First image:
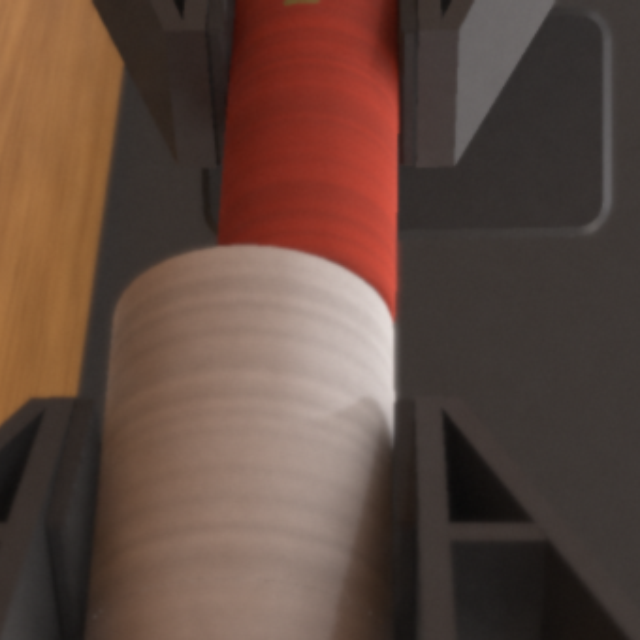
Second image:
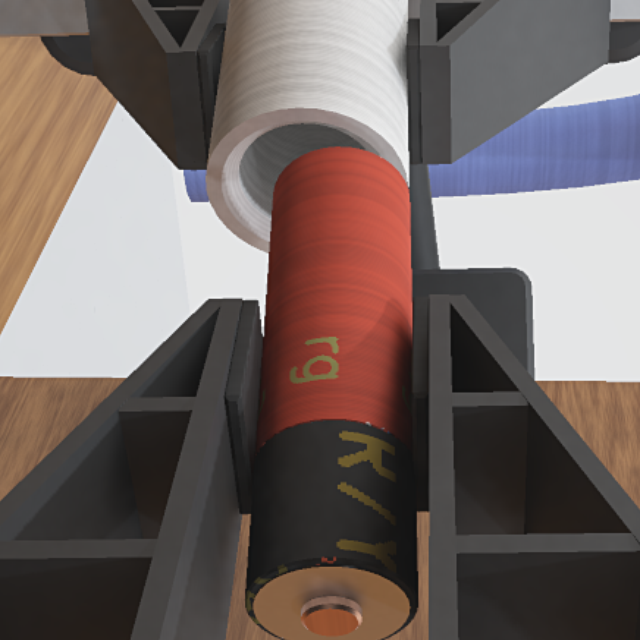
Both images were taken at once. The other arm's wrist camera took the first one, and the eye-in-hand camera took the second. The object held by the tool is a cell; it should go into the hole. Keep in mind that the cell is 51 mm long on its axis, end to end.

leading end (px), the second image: (341, 197)
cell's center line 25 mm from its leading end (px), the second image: (337, 378)
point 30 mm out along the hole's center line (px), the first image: (266, 46)
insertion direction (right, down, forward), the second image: [0.00, -0.78, 0.63]
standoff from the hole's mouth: 2.4 mm
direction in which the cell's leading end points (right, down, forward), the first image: [-0.01, 0.87, -0.49]
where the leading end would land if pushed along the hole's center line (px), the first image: (303, 339)
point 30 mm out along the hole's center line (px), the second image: (292, 406)
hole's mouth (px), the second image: (307, 188)
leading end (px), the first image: (304, 315)
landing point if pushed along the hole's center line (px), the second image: (342, 182)
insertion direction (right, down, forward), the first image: [0.00, 0.87, -0.49]

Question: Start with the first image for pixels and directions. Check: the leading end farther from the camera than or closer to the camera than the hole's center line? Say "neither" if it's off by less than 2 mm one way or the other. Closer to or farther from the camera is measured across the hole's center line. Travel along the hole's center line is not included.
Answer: neither
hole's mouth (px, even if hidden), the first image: (254, 333)
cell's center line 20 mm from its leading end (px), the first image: (312, 121)

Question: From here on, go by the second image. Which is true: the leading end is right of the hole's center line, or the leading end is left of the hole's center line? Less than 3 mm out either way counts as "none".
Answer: right

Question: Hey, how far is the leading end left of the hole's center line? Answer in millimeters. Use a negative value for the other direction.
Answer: -3.7

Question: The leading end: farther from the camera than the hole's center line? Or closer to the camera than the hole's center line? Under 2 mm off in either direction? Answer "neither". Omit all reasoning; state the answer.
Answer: neither

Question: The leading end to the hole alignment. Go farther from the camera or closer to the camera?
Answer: farther
